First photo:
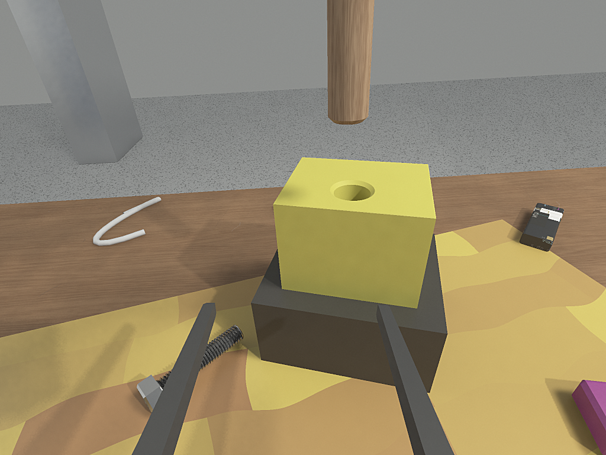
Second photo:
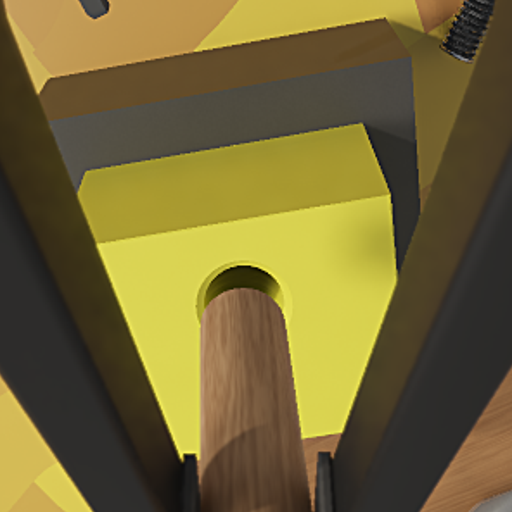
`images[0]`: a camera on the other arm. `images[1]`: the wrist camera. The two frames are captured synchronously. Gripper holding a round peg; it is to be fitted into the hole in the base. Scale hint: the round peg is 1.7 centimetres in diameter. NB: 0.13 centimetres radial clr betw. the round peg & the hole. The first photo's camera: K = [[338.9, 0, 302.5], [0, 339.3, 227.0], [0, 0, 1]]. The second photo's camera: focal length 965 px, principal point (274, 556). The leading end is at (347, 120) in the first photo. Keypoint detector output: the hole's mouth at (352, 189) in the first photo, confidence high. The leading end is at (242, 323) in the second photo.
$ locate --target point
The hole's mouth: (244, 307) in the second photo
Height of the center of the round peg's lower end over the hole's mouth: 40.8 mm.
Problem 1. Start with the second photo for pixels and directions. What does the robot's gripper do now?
Shift the round peg 0.015 m away from the camera. Then push it straight in.
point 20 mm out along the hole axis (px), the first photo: (353, 153)
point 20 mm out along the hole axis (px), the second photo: (245, 344)
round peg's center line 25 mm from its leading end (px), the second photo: (247, 388)
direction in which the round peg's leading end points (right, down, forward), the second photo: [-0.06, -0.65, 0.76]
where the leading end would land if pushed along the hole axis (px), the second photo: (240, 246)
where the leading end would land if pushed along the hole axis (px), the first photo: (345, 203)
